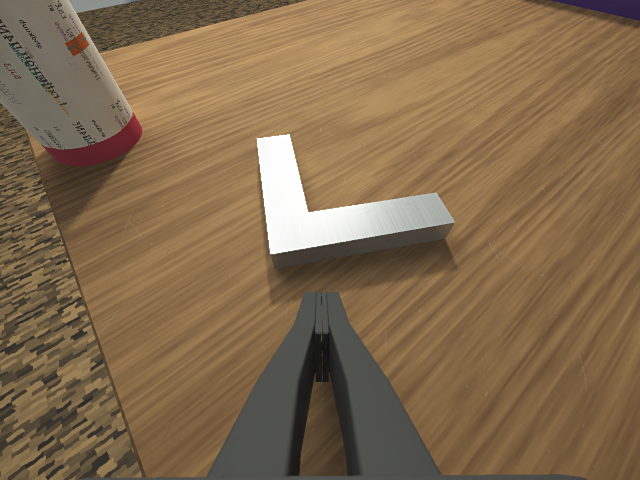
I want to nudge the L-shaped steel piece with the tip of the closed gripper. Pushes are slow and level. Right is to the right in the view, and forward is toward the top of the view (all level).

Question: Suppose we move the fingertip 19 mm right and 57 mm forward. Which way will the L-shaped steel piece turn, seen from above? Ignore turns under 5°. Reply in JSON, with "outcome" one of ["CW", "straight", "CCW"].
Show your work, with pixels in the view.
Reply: The push goes from (321, 311) to (352, 218).
In the view, it goes mostly up.
The center of mass is at (322, 206).
The push's line passes right of the center of mass.
Pushing up, right of the center of mass, turns it counterclockwise.
Answer: {"outcome": "CCW"}

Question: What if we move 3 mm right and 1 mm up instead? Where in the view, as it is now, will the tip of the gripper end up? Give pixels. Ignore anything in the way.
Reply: (328, 310)
